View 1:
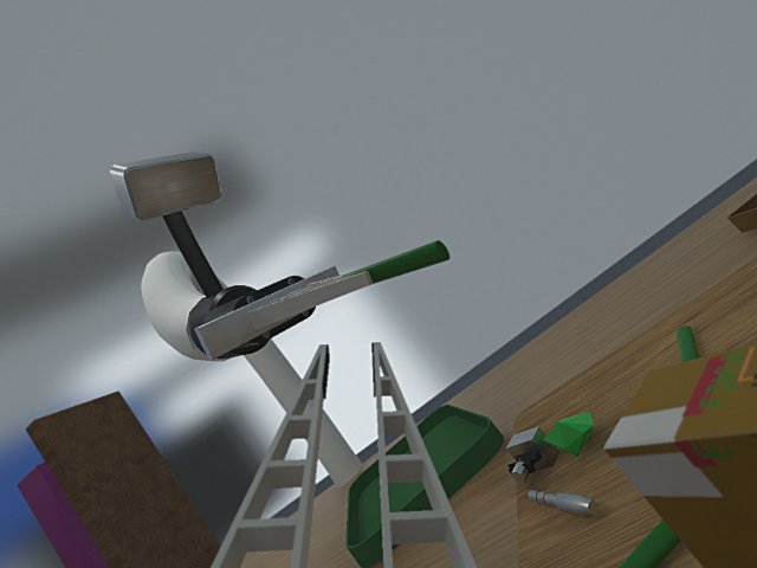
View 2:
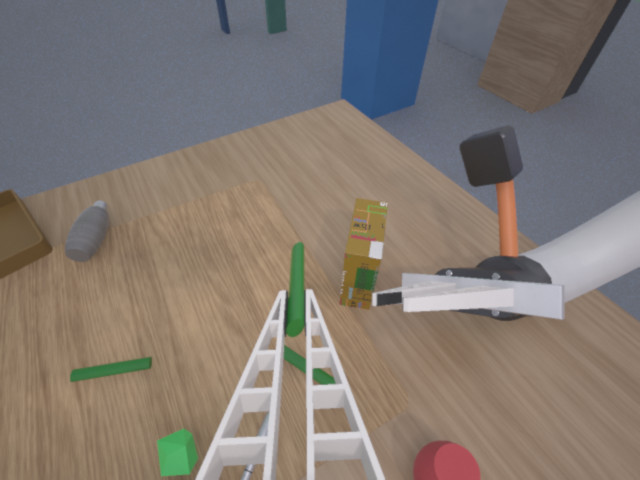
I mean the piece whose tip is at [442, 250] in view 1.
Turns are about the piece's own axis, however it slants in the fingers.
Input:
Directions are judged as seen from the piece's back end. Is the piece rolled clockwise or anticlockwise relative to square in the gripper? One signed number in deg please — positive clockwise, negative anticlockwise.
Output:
27

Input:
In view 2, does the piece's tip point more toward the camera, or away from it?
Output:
away
